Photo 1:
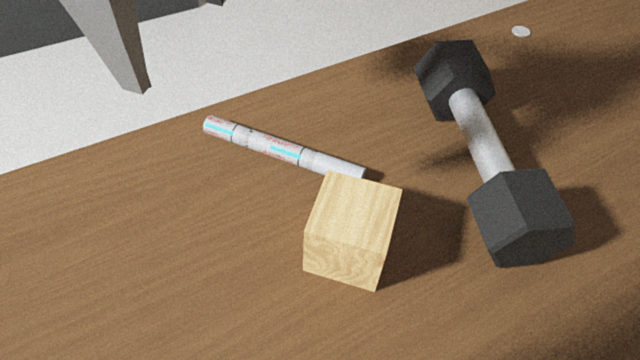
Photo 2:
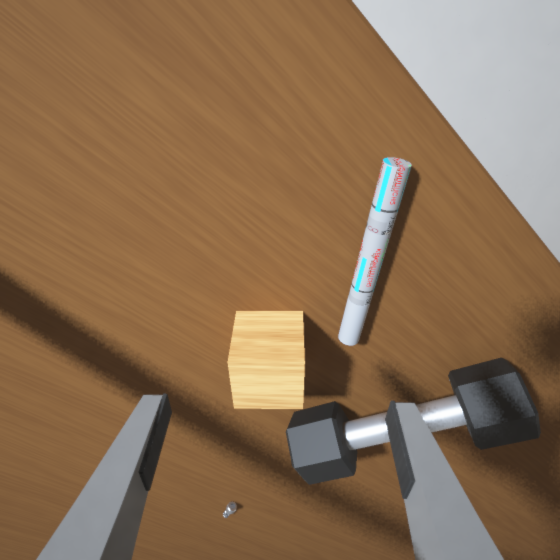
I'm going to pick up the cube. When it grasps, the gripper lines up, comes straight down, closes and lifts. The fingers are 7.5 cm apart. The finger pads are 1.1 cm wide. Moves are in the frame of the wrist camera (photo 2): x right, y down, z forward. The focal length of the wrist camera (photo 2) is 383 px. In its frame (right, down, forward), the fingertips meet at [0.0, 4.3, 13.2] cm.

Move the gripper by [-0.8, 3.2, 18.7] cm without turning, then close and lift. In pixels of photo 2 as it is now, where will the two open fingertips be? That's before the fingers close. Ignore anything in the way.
[225, 368] and [315, 371]

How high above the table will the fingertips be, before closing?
1.2 cm

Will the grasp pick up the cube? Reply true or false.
true
